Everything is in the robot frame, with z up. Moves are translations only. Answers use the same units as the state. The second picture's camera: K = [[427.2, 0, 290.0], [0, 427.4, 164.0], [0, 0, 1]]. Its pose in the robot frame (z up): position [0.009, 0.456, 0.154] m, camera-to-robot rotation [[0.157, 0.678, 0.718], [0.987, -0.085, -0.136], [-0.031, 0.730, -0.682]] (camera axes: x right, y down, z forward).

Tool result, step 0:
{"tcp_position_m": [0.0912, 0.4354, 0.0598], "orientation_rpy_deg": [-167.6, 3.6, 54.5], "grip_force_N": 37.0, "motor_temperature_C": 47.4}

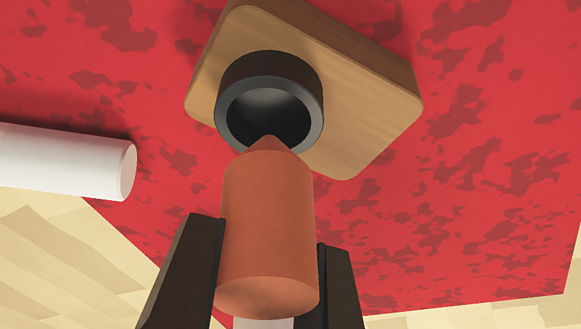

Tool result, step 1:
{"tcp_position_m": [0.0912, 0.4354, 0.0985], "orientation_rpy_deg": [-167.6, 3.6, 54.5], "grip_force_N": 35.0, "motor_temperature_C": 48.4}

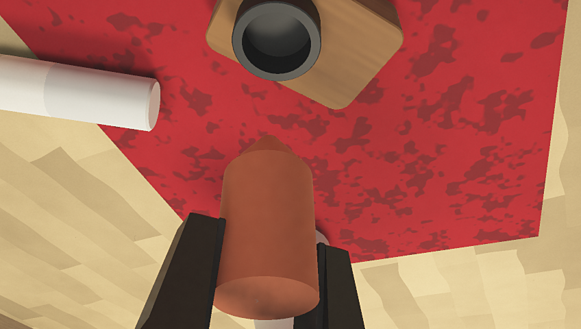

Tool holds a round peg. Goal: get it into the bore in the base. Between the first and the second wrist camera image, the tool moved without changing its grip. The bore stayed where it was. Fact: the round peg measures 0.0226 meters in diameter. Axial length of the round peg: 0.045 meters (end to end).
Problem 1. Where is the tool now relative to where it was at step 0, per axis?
[0.0000, 0.0000, 0.0387]
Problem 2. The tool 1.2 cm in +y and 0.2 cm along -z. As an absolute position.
[0.0912, 0.4474, 0.0965]
